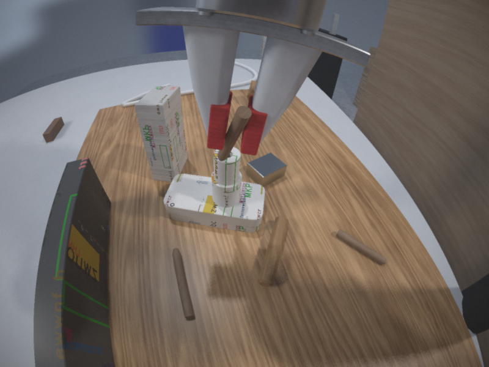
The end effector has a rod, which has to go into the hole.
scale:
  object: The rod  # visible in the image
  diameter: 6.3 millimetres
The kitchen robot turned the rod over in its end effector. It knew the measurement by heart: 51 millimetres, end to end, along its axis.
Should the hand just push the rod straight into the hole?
No. Tilt the rod's tail end 11 degrees to the left and 28 degrees further from the camera, pivoting on its bottom. Move the rod 3.5 mm to the right and 7.2 mm further from the camera. Then push it straight in.
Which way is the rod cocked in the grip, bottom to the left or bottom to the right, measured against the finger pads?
Left
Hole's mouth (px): (227, 153)
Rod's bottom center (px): (221, 158)
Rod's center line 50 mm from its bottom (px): (243, 113)
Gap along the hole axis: 2.2 mm
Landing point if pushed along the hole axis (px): (221, 160)
